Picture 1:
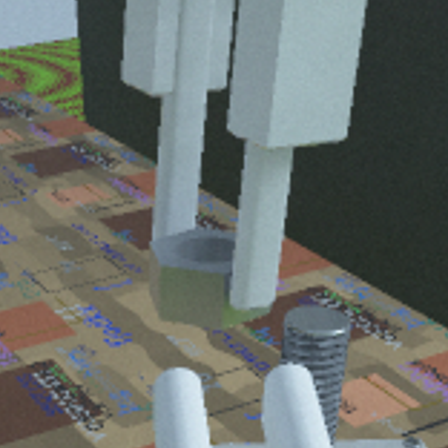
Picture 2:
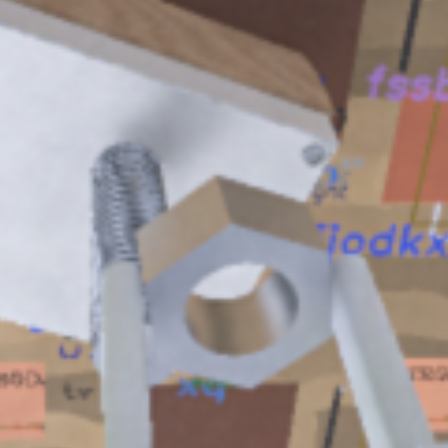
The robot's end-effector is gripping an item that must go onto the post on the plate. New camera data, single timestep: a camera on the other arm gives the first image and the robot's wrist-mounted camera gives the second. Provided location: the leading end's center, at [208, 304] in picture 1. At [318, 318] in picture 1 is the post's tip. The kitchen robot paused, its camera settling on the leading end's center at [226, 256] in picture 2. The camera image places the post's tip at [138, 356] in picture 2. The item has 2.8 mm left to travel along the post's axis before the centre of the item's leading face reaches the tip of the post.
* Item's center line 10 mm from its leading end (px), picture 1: [209, 272]
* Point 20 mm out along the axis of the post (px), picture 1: [326, 255]
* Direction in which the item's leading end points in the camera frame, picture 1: [0.01, 0.91, 0.42]
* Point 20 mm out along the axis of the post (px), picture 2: [143, 428]
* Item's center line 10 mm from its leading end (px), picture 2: [234, 287]
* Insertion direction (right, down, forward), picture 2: [-0.05, -0.57, 0.82]
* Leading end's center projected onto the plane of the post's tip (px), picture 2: [224, 248]
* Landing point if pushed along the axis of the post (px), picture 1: [208, 312]
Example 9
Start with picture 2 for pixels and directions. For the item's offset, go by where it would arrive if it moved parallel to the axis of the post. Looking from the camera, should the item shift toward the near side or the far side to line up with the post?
Far side
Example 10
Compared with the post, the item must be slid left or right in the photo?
Left
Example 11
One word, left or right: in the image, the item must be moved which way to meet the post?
left
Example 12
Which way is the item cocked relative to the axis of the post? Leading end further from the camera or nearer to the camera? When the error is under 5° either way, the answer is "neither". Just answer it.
neither
